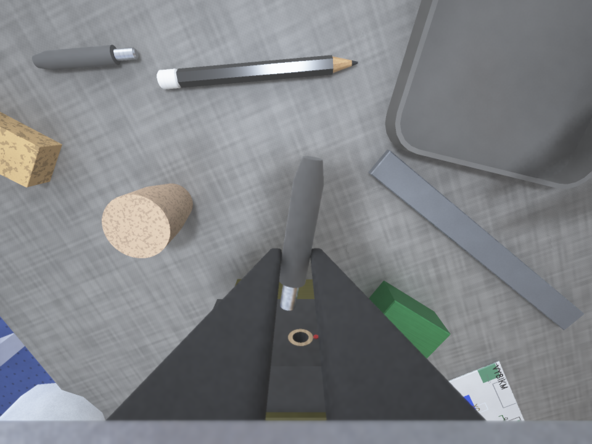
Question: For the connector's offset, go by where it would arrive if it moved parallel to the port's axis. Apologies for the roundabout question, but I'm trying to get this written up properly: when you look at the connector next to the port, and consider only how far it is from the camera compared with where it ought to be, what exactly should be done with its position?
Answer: Move it farther from the camera

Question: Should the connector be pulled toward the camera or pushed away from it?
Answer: pushed

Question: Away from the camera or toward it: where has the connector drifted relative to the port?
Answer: Toward it

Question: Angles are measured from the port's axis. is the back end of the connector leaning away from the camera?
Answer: no

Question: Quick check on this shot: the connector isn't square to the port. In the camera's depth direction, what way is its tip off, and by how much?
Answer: Away from the camera, 2°

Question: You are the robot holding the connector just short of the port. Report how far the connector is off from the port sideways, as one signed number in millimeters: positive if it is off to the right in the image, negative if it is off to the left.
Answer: -4.8 mm

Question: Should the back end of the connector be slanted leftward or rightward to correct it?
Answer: It should be slanted leftward.

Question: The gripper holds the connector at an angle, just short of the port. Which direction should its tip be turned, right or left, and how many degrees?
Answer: Right, 9 degrees

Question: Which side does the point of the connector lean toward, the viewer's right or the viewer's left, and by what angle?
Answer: The viewer's left, 9°
